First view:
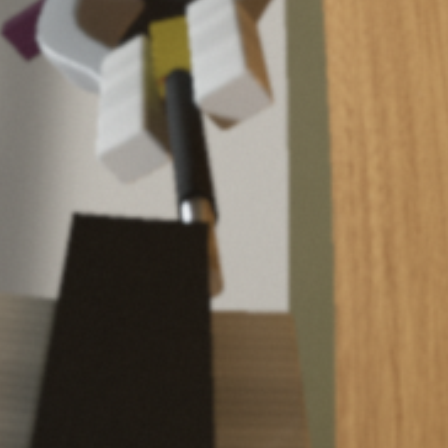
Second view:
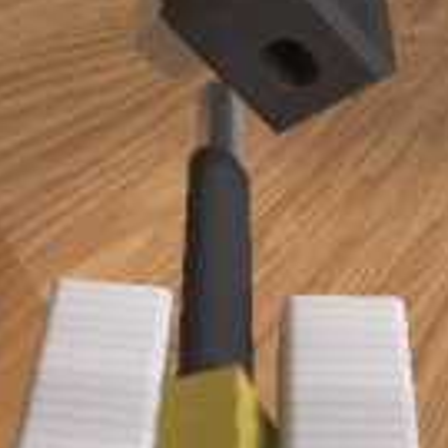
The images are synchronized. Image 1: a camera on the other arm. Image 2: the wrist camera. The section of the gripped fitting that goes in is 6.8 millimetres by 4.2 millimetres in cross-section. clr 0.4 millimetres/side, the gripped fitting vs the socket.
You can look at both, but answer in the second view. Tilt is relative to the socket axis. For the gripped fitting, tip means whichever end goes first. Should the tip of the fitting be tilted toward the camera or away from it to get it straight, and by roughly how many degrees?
Toward the camera, 6.8°
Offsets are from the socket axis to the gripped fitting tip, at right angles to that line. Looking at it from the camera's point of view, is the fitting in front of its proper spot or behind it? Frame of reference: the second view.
behind
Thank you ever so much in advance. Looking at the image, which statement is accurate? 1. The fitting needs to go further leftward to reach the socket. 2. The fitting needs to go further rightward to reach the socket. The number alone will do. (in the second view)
2
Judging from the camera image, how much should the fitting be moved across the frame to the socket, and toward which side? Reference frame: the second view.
8 mm toward the right
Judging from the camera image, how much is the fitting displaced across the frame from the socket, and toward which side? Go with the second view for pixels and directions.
8 mm toward the left
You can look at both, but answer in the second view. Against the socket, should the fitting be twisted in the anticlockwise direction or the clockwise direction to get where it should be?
anticlockwise
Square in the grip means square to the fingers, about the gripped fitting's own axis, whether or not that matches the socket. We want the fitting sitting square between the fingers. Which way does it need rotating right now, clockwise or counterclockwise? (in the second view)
It needs rotating clockwise, by 23.2°.
